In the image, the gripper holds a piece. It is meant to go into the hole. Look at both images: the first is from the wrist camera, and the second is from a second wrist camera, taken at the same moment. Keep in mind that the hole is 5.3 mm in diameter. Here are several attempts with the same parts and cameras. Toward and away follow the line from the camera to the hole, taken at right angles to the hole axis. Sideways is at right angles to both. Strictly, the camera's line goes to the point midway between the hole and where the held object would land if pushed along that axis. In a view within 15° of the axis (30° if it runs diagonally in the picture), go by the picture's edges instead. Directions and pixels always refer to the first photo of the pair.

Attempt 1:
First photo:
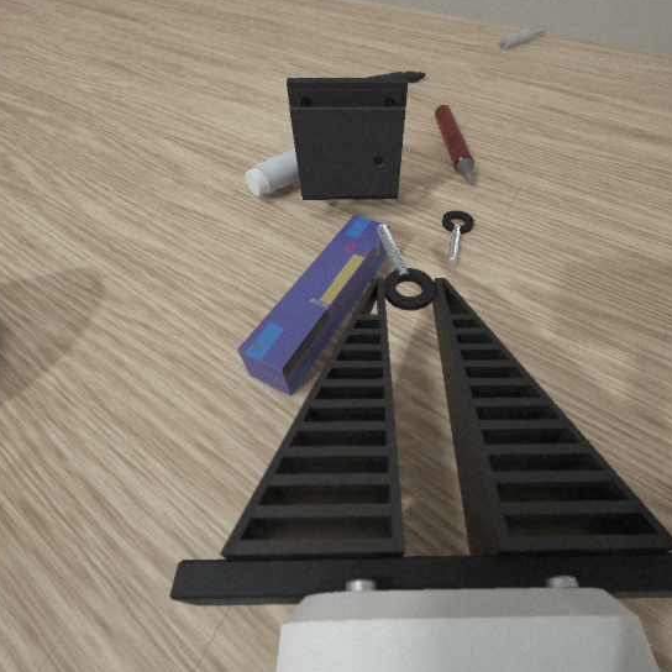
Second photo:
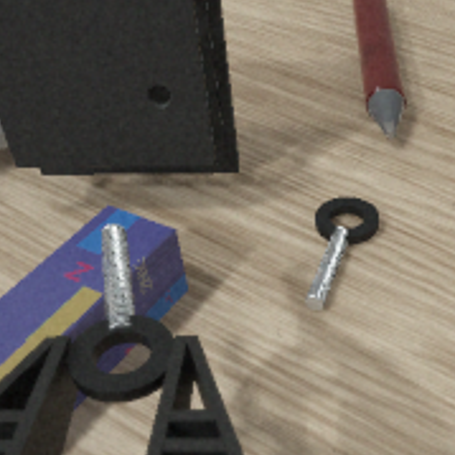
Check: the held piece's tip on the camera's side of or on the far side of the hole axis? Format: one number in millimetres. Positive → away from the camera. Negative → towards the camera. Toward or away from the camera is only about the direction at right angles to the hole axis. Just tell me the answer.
-2.7
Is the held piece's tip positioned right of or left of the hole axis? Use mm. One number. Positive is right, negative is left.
-1.2
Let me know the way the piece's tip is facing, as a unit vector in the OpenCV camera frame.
[-0.24, -0.74, 0.63]

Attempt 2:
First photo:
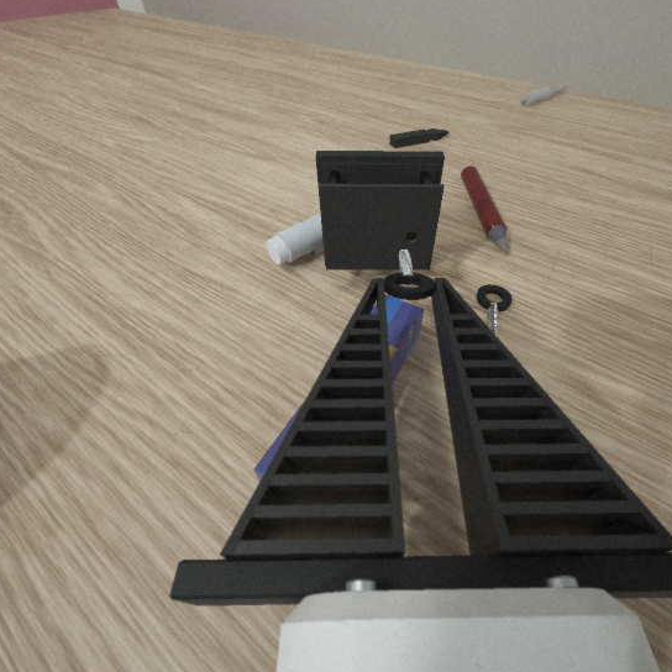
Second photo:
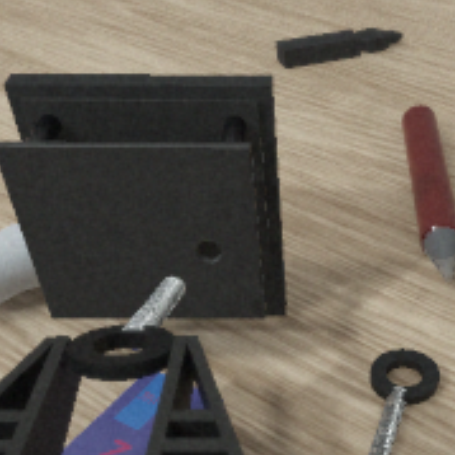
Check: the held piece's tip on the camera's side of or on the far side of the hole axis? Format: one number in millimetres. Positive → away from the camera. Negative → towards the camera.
-4.1
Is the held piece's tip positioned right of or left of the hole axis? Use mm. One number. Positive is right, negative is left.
-4.1
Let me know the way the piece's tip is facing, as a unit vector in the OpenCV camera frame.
[0.04, -0.43, 0.90]

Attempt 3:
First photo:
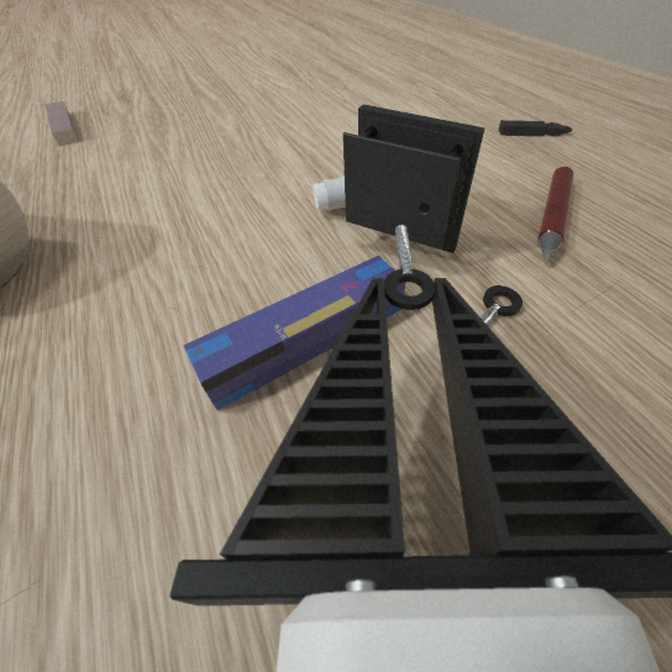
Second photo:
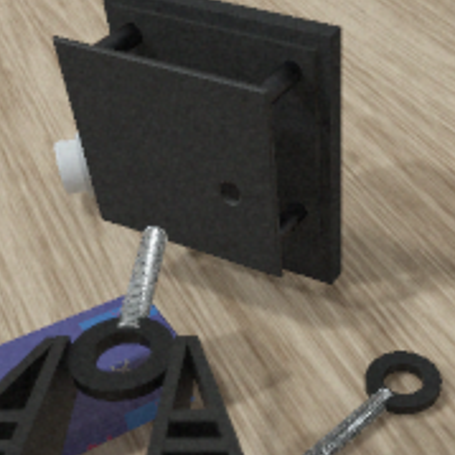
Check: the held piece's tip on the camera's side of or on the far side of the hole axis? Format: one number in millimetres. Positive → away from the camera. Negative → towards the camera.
-3.1
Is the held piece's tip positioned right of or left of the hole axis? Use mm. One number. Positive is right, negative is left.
-3.0
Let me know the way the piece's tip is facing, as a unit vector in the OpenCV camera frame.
[-0.01, -0.73, 0.68]

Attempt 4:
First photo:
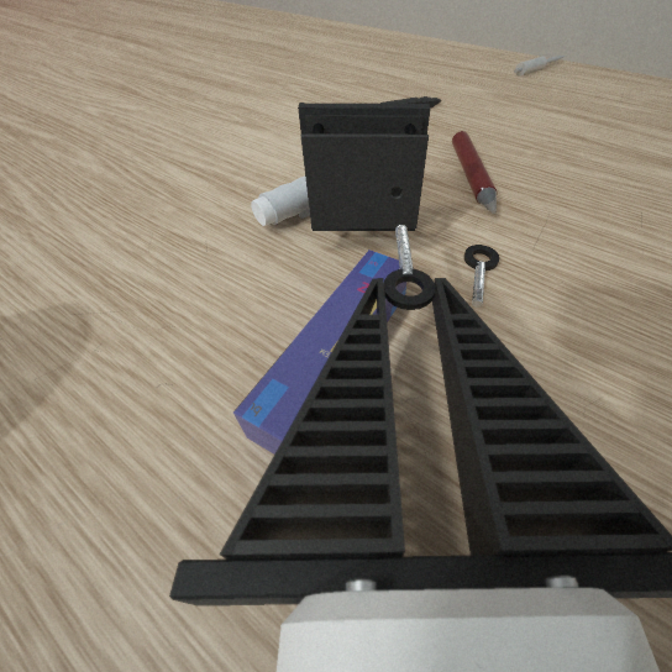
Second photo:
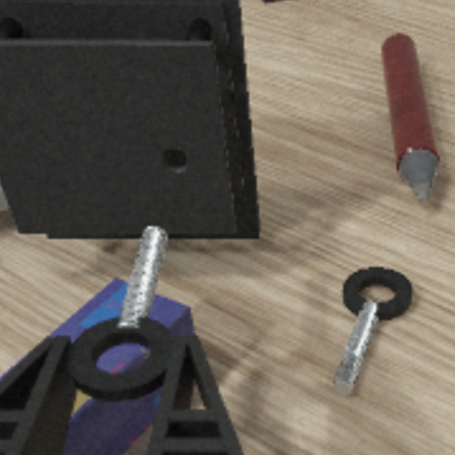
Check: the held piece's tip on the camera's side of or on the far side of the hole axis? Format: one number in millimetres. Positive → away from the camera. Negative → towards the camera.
0.0
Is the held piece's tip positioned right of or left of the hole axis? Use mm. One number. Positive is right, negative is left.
0.0
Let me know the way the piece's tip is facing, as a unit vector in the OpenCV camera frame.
[-0.01, -0.73, 0.68]
